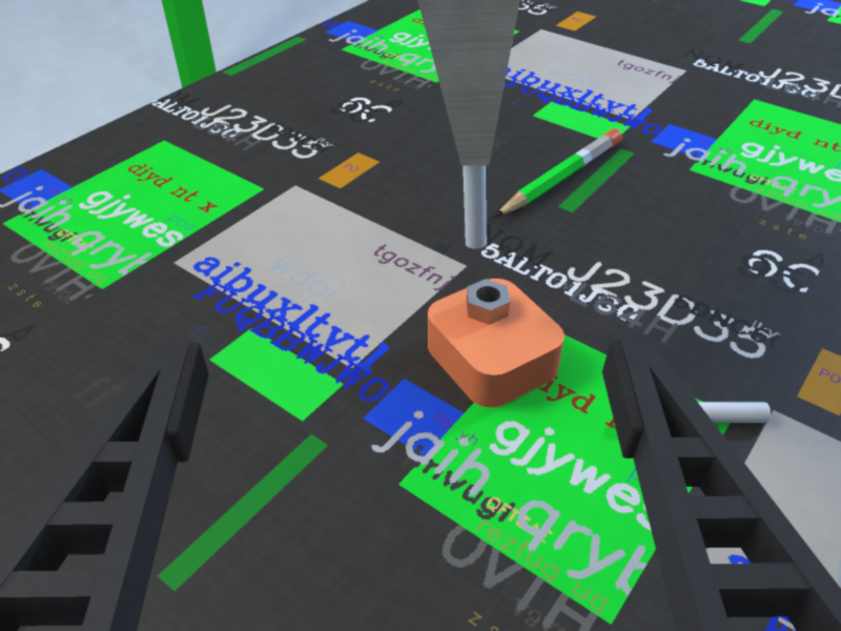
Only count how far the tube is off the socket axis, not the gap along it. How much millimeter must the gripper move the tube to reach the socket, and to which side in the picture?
5.8 mm to the right
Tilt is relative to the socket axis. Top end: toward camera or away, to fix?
toward
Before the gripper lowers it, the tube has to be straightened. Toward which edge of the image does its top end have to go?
Right
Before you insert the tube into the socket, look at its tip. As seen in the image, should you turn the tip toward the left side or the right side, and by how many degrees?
The left side, 4 degrees
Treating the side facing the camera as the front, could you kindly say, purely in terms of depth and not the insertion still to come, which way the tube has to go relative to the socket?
Toward the back
